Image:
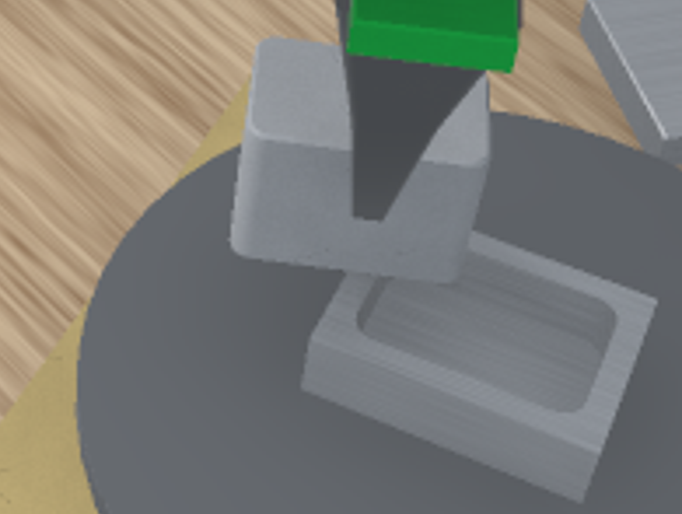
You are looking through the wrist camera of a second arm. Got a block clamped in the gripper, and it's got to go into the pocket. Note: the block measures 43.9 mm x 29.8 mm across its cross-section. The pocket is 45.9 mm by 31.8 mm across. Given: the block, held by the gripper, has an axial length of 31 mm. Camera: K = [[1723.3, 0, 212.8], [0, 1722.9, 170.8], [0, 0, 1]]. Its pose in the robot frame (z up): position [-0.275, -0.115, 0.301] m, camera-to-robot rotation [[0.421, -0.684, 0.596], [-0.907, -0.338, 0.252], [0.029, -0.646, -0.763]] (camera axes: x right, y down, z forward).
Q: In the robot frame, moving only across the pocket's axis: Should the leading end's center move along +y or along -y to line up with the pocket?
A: -y
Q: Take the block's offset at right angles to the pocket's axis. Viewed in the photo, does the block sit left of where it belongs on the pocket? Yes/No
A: Yes
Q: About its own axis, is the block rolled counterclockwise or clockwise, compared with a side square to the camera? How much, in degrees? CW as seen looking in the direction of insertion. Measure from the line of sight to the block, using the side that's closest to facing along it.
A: Counterclockwise, 6°
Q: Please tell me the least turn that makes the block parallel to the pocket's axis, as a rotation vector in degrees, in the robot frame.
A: [0, -2, 0]
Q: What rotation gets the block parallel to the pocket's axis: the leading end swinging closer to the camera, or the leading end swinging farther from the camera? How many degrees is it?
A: Farther, 2°
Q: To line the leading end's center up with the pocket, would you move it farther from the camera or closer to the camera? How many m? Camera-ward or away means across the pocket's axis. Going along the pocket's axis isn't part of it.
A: Closer, 0.0065 m
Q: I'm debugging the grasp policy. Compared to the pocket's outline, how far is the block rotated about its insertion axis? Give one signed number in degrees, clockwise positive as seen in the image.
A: -19°
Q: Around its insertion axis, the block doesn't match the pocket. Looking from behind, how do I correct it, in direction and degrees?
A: Clockwise by 19°
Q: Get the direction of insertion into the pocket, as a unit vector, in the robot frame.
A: [-0.12, 0.00, -0.99]
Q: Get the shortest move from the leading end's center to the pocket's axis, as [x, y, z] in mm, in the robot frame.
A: [-1.0, -31.4, 0.1]
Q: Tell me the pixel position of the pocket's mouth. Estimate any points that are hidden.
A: (487, 318)
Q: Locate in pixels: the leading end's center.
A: (346, 219)
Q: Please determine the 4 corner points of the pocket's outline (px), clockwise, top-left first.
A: (405, 225), (623, 307), (579, 421), (347, 329)
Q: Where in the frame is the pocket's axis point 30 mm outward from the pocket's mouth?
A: (519, 208)
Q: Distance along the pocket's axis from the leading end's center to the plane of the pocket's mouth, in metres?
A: 0.0110 m
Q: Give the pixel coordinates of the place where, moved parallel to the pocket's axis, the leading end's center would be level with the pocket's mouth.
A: (339, 258)
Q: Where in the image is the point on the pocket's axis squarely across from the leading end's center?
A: (498, 279)
